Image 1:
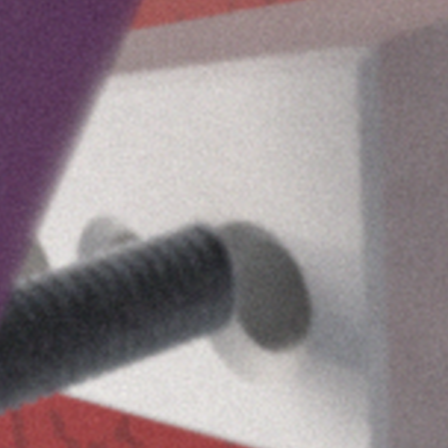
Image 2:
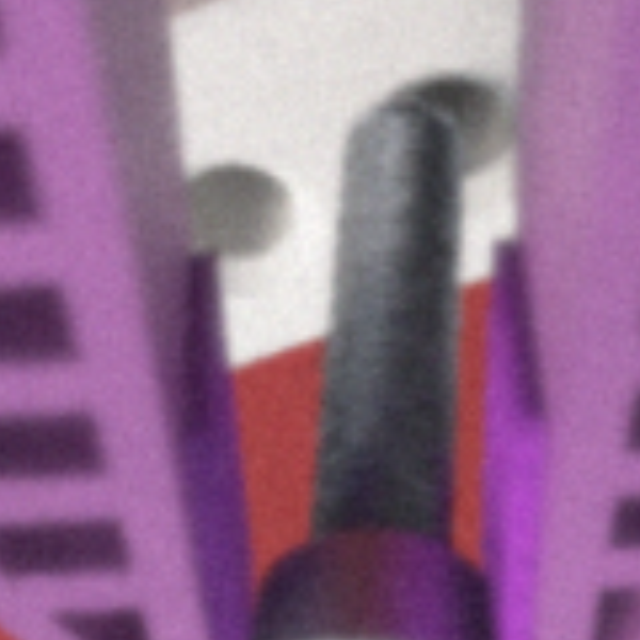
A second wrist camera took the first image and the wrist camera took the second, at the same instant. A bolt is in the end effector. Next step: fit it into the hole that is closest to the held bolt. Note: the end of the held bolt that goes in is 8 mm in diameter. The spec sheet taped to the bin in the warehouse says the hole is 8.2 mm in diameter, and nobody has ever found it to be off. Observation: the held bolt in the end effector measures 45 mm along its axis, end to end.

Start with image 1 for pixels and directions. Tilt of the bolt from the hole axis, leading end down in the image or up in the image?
down
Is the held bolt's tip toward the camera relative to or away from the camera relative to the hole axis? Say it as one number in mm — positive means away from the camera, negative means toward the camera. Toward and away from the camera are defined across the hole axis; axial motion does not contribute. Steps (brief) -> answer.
Image 1: leading end at [210, 275], hole at [251, 306]
Image 2: leading end at [404, 146], hole at [452, 148]
Let g be the gap along the axis, d the offset away from image 1's camera, and s the offset downward in image 1
s ≈ -3.1 mm
In image 1 it looks 1.9 mm out along the axis: 0.76 g + 0.65 d + 0.02 s = 1.9
In image 2 it looks -3.0 mm across the axis (right is positive): -0.8 d + 0.6 s = -3.0
Solving: g = 1.4 mm, d = 1.4 mm
Final answer: 1.4
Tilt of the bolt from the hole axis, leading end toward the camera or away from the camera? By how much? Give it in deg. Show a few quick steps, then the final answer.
If it were straight, the bolt would be seen about 51° from end-on
It's seen about 56° from end-on
Its back end leans 56 - 51 = 5° away from the camera, so its leading end points toward the camera
Final answer: toward, 5 degrees
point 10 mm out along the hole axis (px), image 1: [144, 354]
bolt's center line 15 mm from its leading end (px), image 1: [31, 340]
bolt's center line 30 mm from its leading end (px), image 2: [383, 500]
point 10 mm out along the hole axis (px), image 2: [464, 248]
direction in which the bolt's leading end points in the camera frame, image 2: [0.03, -0.79, 0.62]
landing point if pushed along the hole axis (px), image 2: [403, 132]
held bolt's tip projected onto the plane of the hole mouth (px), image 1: [224, 269]
